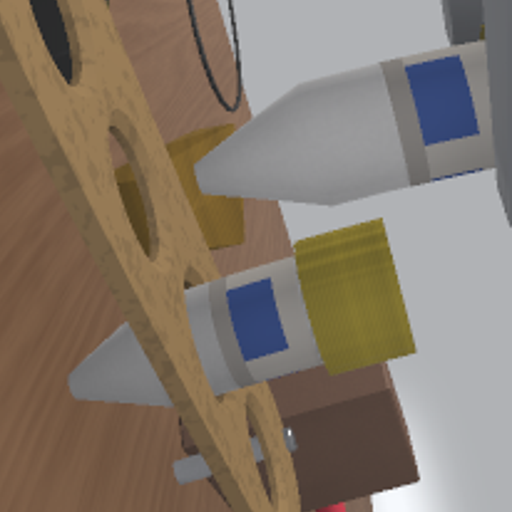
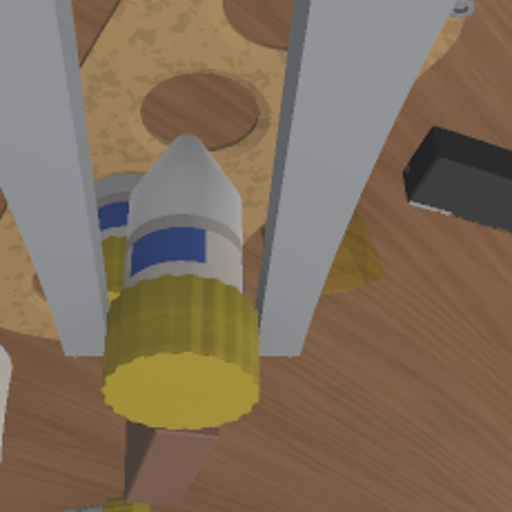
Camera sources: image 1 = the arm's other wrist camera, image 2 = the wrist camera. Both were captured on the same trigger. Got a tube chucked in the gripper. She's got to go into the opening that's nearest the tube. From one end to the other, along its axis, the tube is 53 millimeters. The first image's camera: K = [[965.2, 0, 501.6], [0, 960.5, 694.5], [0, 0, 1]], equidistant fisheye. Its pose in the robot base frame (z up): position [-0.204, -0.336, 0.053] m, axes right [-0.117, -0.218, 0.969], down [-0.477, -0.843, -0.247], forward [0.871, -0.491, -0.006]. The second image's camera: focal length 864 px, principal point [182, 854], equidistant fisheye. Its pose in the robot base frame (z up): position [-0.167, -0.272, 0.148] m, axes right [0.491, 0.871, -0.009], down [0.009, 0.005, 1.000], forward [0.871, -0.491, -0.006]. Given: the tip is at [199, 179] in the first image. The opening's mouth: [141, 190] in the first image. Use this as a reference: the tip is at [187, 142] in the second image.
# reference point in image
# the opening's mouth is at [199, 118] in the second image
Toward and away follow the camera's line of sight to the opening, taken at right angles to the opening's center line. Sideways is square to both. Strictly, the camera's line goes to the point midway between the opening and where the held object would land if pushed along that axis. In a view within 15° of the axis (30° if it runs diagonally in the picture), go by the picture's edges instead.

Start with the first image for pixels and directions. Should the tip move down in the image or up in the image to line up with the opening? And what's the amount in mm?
Up, 1.1 mm
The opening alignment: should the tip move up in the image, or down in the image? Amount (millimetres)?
Up, 1.1 mm
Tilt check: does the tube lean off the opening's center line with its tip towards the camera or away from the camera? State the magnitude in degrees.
Away, 1°
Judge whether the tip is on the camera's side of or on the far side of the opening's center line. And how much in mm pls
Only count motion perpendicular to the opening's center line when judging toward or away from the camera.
Camera's side, 2.1 mm
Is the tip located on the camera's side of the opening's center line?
Yes
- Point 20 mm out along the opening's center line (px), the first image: [286, 144]
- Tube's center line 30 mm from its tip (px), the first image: [426, 117]
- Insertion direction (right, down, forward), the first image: [-0.97, 0.25, 0.01]
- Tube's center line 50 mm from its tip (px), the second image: [181, 377]
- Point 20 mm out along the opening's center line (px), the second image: [199, 193]
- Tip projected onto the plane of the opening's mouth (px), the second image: [187, 113]
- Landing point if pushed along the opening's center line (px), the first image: [140, 199]
